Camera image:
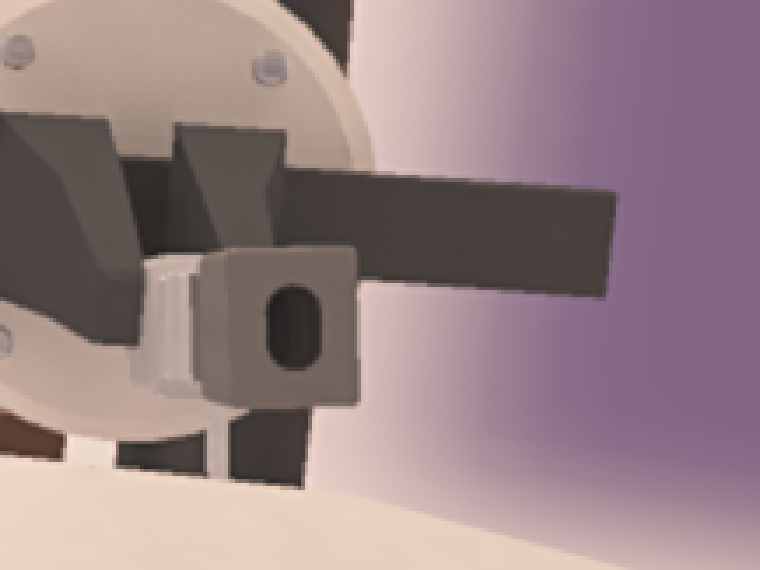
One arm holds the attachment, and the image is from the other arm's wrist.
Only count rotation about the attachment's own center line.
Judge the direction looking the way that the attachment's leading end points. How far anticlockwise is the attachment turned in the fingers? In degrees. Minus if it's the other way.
-5

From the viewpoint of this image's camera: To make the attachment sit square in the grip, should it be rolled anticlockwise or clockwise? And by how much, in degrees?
Clockwise, 5 degrees
